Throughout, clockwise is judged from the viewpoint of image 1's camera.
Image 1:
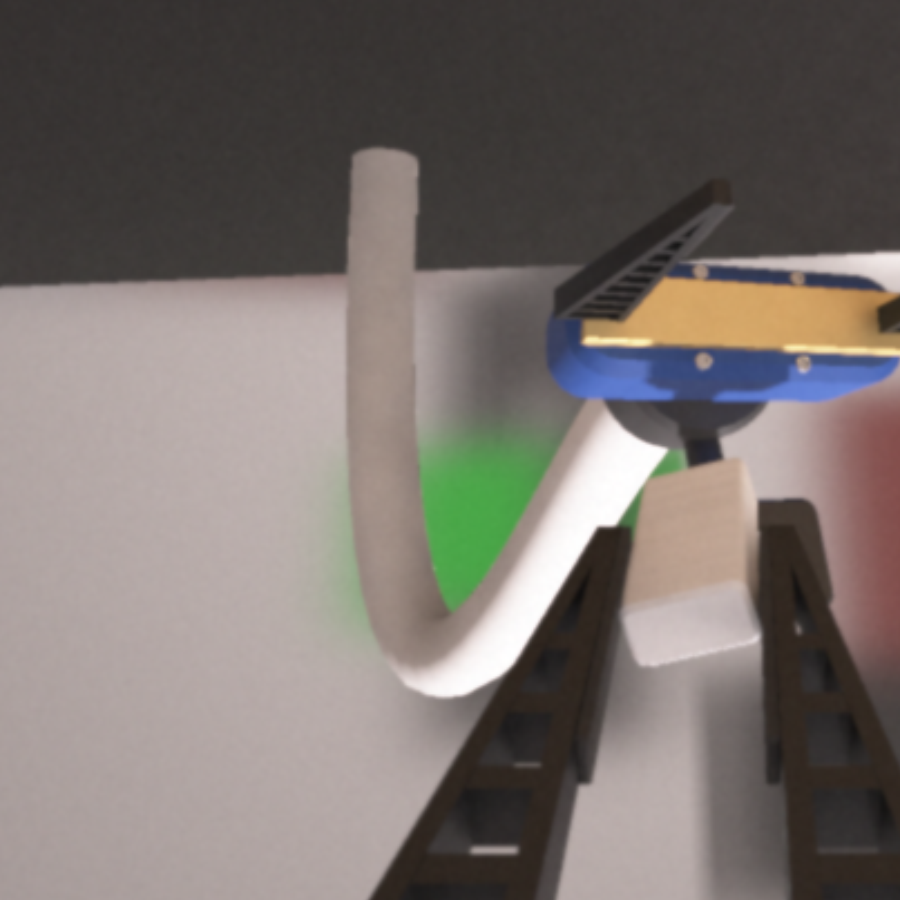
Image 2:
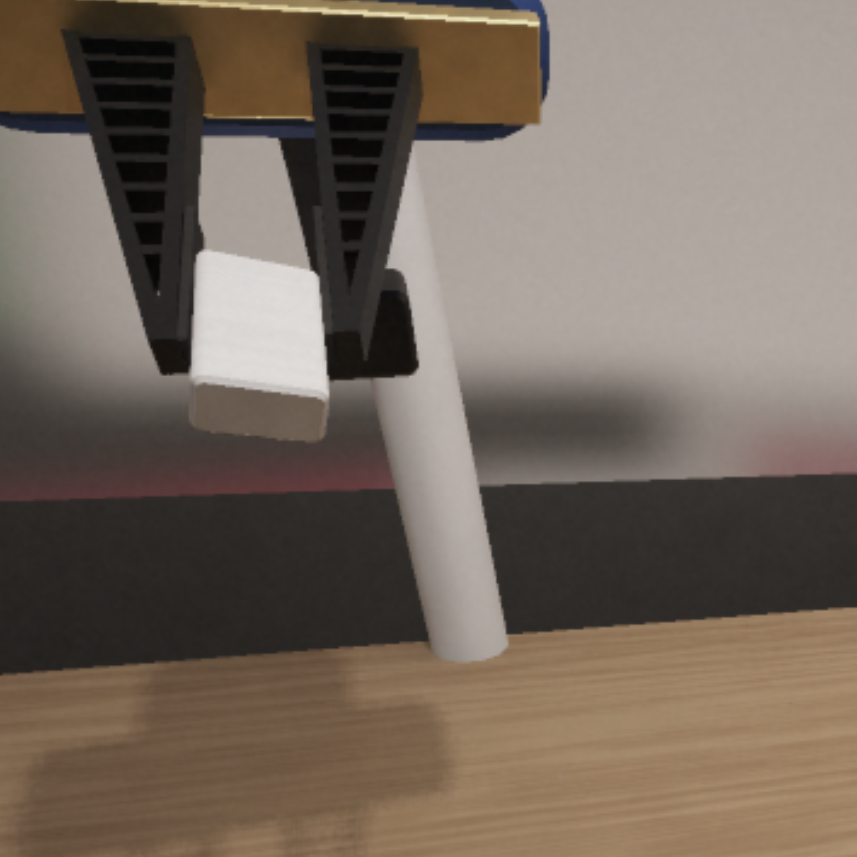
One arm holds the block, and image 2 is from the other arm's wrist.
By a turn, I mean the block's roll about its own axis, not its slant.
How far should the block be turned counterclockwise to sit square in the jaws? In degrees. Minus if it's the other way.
-16
